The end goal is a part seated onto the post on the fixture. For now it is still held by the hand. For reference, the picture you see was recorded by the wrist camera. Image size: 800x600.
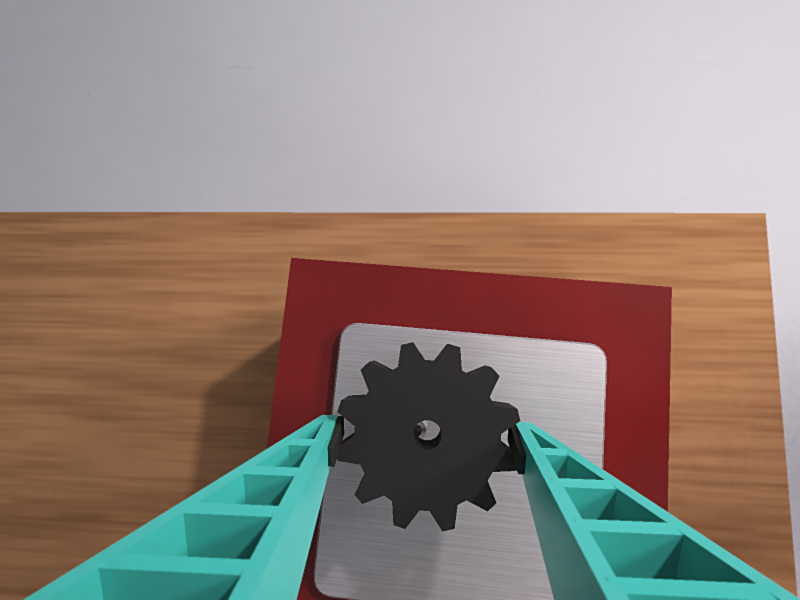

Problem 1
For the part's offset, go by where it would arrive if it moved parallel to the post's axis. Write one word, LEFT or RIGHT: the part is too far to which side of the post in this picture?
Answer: RIGHT
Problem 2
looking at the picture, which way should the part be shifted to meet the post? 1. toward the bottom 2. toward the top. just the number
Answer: 1
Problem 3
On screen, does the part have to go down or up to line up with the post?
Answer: Down
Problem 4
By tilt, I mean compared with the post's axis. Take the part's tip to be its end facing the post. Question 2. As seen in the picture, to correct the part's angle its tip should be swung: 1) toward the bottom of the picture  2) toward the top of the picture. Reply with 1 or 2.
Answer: 1
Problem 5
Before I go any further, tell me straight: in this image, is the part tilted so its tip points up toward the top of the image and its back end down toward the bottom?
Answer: Yes
